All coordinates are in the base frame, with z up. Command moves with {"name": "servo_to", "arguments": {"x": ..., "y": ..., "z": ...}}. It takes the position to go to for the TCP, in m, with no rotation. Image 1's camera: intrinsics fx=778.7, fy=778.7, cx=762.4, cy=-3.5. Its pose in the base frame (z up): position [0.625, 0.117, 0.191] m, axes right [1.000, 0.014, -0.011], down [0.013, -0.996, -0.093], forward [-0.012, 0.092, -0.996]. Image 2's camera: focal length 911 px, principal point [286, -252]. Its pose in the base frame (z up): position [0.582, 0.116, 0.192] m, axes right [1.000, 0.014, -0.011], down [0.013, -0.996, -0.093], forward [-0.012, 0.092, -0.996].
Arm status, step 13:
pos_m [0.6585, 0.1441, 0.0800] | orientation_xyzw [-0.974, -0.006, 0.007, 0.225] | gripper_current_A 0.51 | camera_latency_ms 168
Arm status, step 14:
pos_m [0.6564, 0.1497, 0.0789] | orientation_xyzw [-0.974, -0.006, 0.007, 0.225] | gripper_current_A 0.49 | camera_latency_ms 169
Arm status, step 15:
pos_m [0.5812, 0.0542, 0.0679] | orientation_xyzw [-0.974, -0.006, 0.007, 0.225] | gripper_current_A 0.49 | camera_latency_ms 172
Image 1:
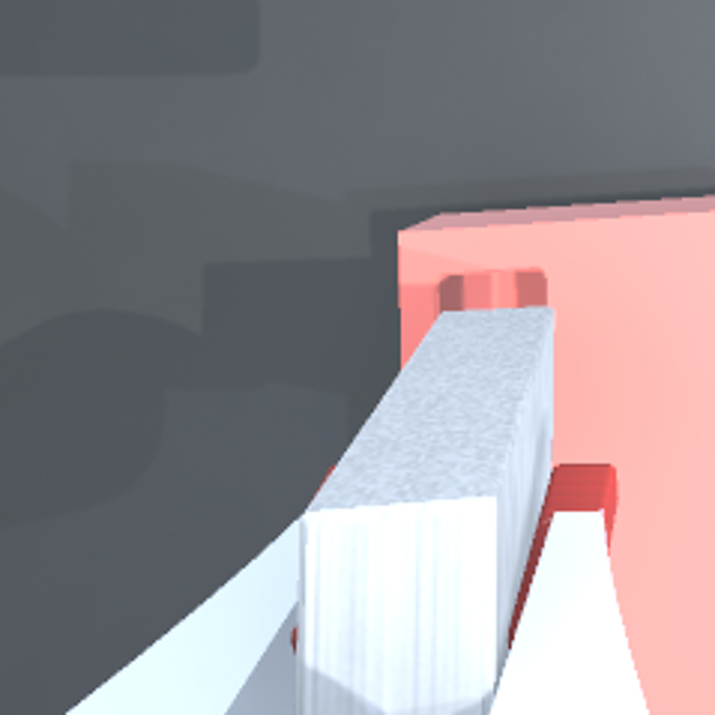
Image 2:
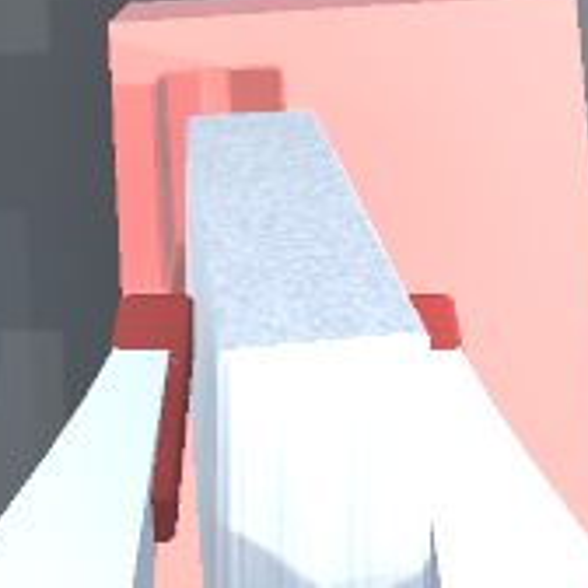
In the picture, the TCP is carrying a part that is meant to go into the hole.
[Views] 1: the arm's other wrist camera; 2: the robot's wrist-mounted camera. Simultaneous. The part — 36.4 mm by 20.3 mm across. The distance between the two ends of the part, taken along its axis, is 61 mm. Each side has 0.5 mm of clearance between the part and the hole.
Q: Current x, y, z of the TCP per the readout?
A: [0.5812, 0.0542, 0.0679]
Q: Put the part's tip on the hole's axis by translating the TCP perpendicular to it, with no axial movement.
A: {"name": "servo_to", "arguments": {"x": 0.5760, "y": 0.0561, "z": 0.0679}}
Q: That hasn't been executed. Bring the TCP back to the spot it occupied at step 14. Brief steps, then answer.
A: Now at [0.5812, 0.0542, 0.0679]
Move by [0.0752, 0.0955, 0.0110]
x: 0.5812 + 0.0752 = 0.6564
y: 0.0542 + 0.0955 = 0.1497
z: 0.0679 + 0.0110 = 0.0789
Answer: {"name": "servo_to", "arguments": {"x": 0.6564, "y": 0.1497, "z": 0.0789}}
